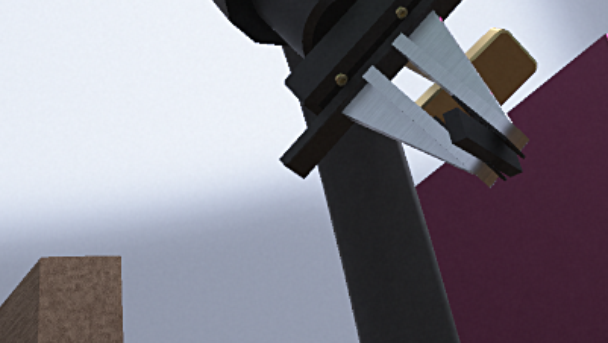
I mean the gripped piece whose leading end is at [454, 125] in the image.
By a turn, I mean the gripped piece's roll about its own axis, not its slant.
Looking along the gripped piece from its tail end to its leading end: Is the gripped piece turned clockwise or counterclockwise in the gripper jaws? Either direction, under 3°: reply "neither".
counterclockwise
